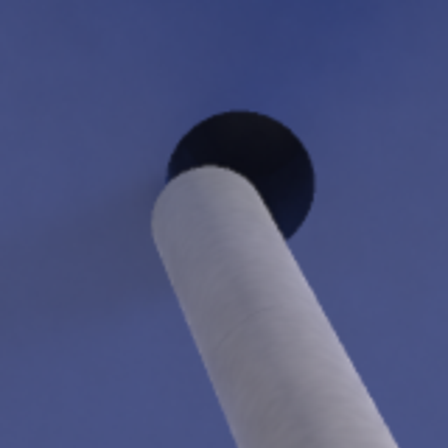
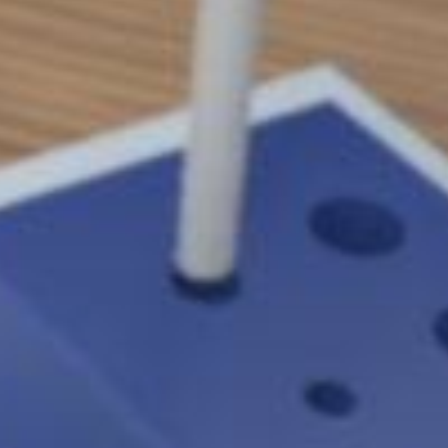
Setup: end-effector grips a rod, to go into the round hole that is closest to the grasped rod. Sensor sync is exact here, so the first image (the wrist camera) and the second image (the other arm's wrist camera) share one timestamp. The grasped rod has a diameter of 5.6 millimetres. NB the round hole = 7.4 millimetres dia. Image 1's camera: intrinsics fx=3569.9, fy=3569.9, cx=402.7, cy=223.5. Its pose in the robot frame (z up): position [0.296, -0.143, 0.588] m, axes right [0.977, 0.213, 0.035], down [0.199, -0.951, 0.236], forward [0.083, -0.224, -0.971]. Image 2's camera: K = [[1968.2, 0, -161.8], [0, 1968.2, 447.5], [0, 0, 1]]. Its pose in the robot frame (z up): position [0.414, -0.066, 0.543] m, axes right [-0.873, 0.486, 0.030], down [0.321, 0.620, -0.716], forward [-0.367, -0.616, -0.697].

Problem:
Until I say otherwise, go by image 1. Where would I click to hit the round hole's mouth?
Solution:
[240, 183]

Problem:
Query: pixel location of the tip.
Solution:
[207, 220]

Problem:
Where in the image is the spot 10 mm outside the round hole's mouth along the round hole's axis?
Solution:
[238, 232]

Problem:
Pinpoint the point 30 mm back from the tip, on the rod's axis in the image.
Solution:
[288, 390]

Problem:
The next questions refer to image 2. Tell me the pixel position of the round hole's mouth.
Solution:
[206, 281]

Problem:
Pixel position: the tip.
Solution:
[204, 262]

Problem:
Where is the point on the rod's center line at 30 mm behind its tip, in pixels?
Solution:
[228, 24]

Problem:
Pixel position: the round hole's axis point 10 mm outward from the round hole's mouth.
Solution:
[222, 202]

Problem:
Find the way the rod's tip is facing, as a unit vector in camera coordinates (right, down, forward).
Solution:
[0.07, 0.65, 0.75]

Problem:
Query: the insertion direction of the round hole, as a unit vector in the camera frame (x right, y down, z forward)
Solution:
[-0.03, 0.72, 0.70]

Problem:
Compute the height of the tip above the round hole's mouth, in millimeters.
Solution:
0 mm

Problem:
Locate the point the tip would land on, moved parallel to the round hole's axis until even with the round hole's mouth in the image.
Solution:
[204, 266]

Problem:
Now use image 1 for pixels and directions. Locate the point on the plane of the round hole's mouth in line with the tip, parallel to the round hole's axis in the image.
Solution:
[207, 218]

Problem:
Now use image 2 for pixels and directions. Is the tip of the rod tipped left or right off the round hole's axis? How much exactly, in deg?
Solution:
Right, 4 degrees

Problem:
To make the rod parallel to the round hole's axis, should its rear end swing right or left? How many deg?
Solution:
Right, 4 degrees

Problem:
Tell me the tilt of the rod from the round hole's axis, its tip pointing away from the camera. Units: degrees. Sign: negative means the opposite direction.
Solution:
6

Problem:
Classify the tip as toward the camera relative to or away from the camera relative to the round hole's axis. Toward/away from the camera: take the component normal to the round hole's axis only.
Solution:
Away
